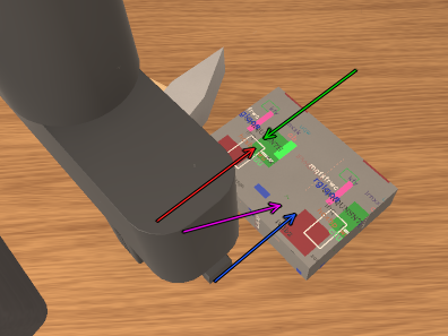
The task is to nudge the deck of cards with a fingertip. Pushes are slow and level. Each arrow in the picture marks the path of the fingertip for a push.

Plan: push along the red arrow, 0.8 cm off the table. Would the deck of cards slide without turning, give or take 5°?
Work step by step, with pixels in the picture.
The push goes from (157, 220) to (253, 148).
In the picture, it goes mostly right.
The center of mass is at (291, 176).
The push's line passes above the center of mass.
Pushing right, above the center of mass, turns it clockwise.
Answer: No
